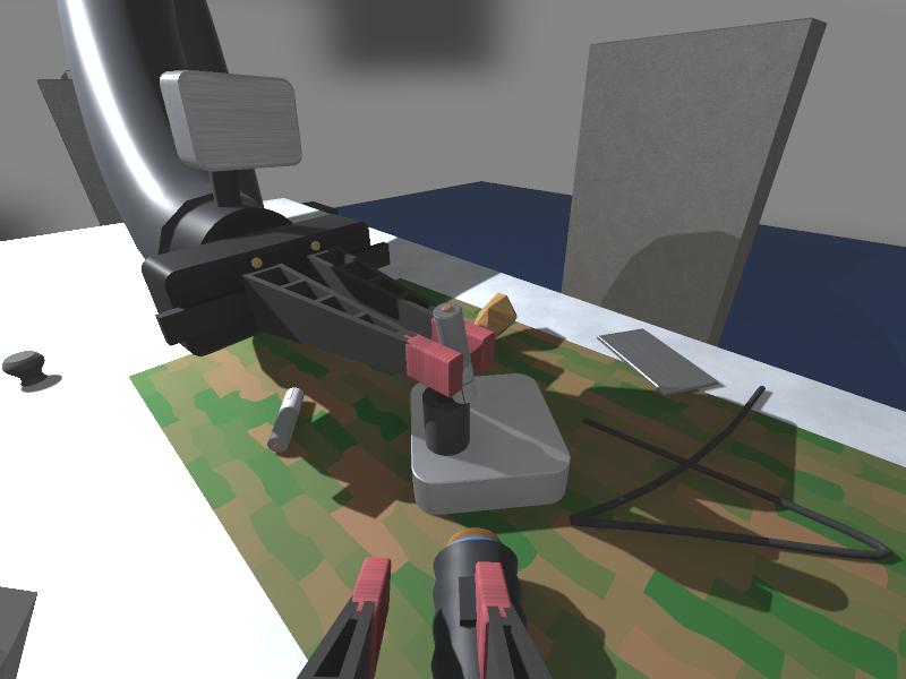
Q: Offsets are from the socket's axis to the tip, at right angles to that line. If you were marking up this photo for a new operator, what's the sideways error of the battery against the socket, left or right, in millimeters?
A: Right, 8.1 mm

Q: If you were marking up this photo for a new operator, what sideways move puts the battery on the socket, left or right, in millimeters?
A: Left, 8.1 mm

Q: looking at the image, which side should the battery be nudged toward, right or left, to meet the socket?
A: left

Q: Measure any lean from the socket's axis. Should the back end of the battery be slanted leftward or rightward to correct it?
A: It should be slanted rightward.

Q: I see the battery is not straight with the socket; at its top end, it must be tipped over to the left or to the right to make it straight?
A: It must be tipped to the right.

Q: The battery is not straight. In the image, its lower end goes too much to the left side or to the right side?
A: right

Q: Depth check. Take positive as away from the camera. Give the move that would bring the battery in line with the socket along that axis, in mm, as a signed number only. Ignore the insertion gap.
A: +5.2

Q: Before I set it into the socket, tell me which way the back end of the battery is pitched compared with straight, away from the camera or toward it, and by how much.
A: Toward the camera by 8°
